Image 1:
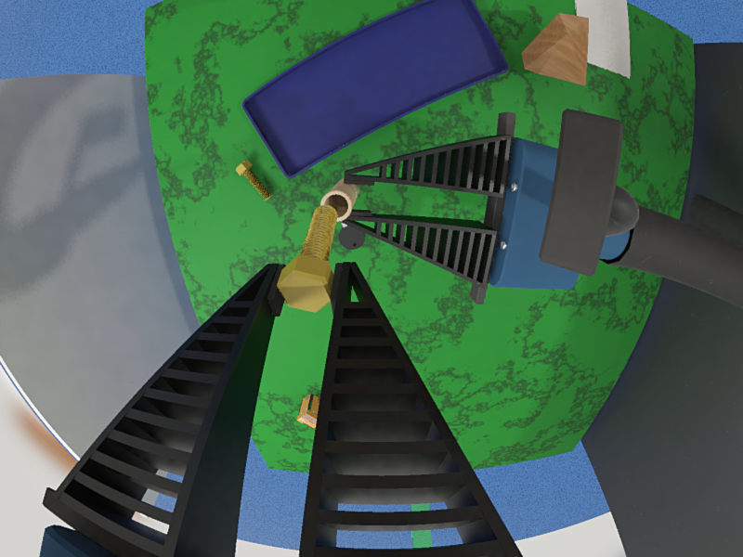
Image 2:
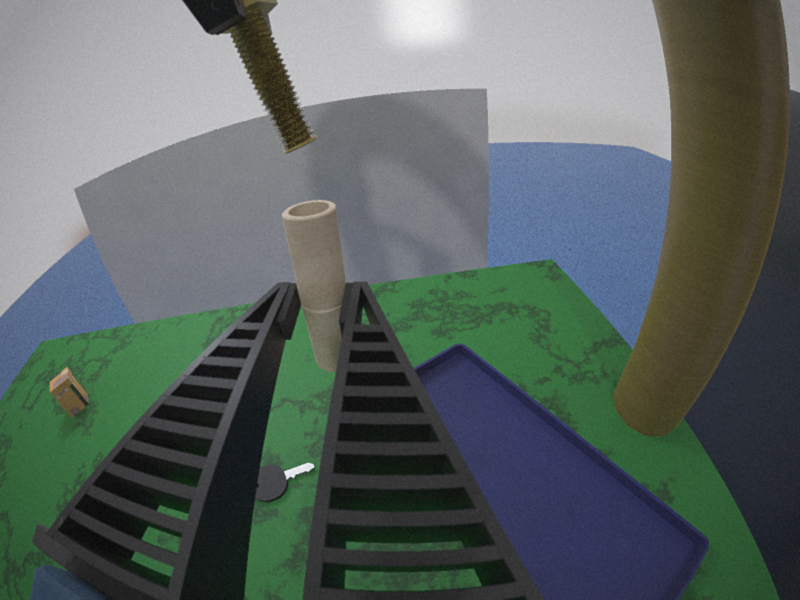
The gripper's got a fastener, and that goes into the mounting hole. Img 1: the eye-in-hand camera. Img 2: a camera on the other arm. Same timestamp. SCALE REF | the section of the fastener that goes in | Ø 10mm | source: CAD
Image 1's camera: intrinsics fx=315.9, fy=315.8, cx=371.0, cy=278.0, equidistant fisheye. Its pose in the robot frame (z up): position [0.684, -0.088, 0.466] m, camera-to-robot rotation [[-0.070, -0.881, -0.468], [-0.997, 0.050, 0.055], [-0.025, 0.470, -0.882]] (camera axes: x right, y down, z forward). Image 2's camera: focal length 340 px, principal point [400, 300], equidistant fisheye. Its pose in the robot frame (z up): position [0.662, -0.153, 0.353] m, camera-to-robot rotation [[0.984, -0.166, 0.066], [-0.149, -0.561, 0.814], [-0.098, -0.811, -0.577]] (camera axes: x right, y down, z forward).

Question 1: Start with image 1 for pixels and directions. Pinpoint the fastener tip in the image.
[325, 214]
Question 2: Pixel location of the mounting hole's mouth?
[336, 206]
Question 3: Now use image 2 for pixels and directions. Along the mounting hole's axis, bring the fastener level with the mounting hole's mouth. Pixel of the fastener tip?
[309, 206]
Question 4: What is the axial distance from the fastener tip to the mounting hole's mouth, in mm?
16.8 mm
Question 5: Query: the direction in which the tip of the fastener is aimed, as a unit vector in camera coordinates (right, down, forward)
[0.33, 0.76, 0.57]
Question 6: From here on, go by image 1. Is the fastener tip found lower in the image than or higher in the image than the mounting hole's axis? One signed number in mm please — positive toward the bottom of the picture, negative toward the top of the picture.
0.2
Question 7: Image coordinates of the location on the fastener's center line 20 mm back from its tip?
[318, 242]
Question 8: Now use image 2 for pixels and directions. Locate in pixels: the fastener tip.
[300, 146]
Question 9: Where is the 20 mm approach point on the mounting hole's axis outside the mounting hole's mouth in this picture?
[298, 135]
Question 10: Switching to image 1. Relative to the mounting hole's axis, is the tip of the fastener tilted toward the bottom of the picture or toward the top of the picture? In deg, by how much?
up, 17 degrees
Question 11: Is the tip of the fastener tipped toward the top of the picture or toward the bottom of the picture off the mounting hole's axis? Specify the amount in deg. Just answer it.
up, 17 degrees
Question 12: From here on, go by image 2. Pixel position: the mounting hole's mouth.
[308, 208]
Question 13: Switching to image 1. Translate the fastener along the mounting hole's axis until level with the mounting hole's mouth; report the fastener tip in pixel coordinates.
[331, 206]
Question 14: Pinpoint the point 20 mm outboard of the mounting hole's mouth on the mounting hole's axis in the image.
[329, 215]
